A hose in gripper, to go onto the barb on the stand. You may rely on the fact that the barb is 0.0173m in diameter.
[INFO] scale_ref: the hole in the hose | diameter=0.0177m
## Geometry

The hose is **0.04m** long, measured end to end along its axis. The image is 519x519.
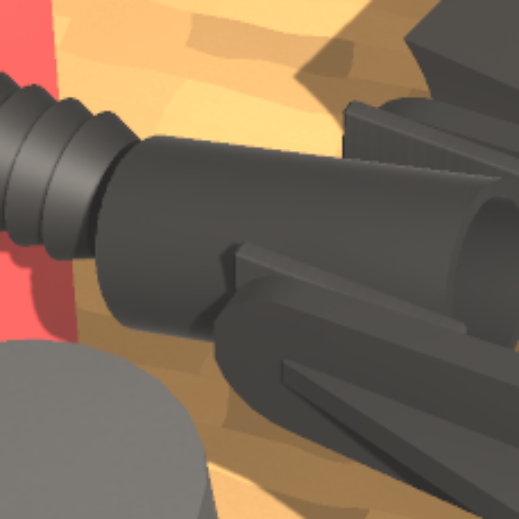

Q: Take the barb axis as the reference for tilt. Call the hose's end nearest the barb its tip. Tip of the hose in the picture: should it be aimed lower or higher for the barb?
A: higher

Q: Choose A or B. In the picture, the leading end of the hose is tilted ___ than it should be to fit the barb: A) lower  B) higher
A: A

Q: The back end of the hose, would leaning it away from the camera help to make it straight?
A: Yes

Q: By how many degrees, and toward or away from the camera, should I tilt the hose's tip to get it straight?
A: 10 degrees, toward the camera.

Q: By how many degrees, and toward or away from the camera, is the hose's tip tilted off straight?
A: 10 degrees, away from the camera.

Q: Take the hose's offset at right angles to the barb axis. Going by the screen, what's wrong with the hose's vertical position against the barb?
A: It's low

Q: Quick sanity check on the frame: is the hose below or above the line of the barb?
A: Below

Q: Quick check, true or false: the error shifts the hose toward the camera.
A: True
